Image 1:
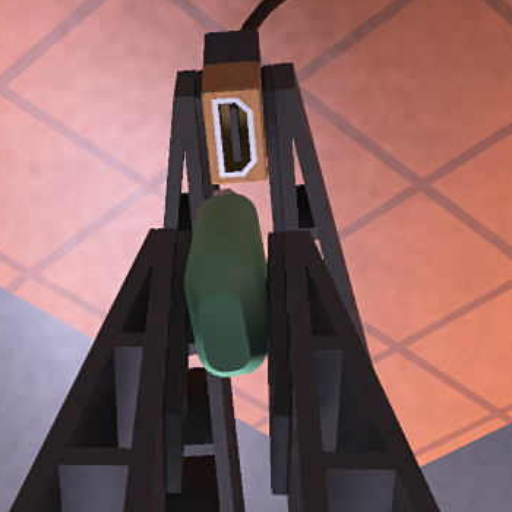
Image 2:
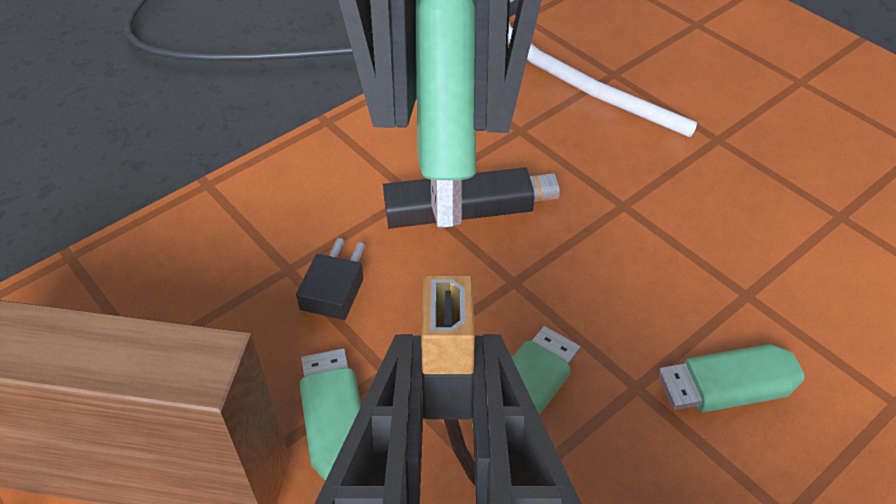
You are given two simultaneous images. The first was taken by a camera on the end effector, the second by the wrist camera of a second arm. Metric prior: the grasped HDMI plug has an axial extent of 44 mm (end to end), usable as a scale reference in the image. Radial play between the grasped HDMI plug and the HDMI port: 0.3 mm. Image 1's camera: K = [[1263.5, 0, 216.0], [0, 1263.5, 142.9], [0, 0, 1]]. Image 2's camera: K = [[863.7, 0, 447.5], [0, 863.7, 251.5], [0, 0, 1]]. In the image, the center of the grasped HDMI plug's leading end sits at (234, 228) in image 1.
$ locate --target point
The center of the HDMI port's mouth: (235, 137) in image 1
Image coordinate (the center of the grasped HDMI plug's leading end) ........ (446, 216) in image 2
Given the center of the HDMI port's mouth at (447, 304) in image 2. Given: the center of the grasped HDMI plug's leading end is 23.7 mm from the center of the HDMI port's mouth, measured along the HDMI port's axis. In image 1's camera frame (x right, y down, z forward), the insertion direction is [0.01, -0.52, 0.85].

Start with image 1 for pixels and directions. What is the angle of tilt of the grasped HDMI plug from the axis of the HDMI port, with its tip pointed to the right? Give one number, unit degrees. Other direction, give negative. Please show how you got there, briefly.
Tip at (234, 228)
30 mm back along its center line: (227, 295)
If it were straight, that would be at (234, 347)
The difference has a component of 6.7 px to the left
At about 6.97 px/mm, that's 6.7 / 6.97 = 1.0 mm
Its rear end leans asin(1.0 / 30) = 2° that way, so its tip points to the right
Answer: 2
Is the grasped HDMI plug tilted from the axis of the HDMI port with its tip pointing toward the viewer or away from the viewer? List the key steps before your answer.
If it were straight, the grasped HDMI plug would be seen about 35° from end-on
It's seen about 19° from end-on
Its rear end leans 35 - 19 = 16° toward the viewer, so its tip points away from the viewer
Answer: away
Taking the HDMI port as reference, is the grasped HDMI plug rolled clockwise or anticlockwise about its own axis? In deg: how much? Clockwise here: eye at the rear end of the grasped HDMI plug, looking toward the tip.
6 deg anticlockwise
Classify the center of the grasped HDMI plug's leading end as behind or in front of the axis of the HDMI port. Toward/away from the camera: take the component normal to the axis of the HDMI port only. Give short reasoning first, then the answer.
Image 1: tip at (234, 228), HDMI port at (235, 137)
Image 2: tip at (446, 216), HDMI port at (447, 304)
Let g be the gap along the axis, d the offset away from image 1's camera, and s the offset to the right in image 1
s ≈ 0.0 mm
In image 1 it looks 14.9 mm out along the axis: 0.52 g + 0.86 d = 14.9
In image 2 it looks 16.4 mm out along the axis: 0.77 g - 0.63 d - 0.05 s = 16.4
Solving: g = 23.7 mm, d = 3.0 mm
Answer: behind
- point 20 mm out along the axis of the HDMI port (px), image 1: (235, 199)
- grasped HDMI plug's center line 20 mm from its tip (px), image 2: (445, 108)
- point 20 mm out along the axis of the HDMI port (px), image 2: (447, 223)
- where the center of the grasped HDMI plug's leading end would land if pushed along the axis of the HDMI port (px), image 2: (446, 314)
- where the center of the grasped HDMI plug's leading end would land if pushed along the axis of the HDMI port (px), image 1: (235, 152)
